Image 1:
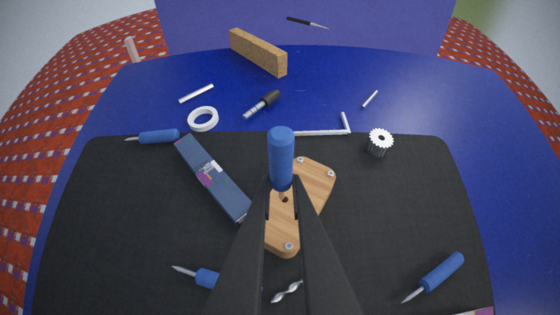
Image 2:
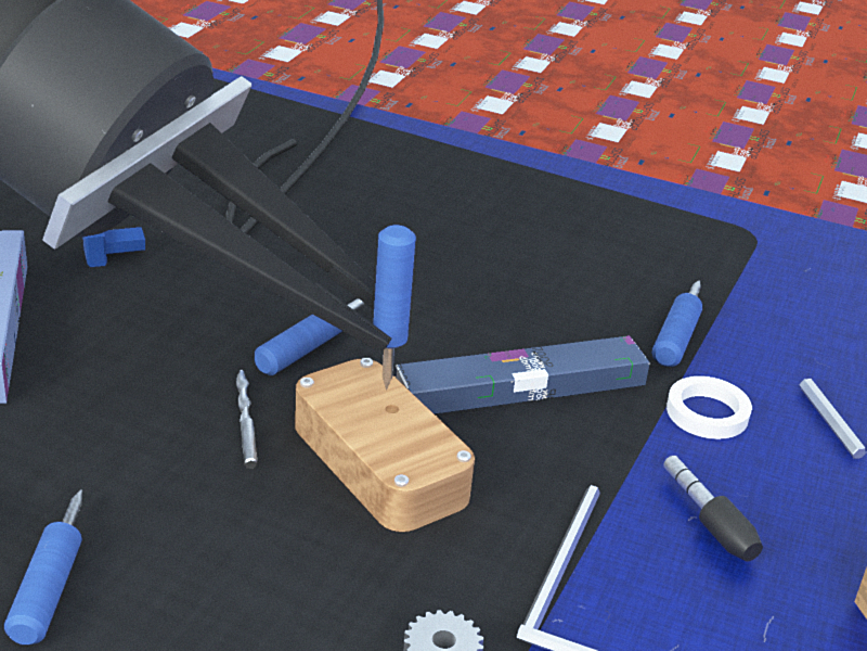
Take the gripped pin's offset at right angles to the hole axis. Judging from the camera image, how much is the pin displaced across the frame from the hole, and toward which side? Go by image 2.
3 mm toward the left
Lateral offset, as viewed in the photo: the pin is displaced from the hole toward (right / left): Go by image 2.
Left
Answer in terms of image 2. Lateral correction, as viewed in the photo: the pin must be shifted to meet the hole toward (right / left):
Right
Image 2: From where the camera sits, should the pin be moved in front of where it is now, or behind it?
in front
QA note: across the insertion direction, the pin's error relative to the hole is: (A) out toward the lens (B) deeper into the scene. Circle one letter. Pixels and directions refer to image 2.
B
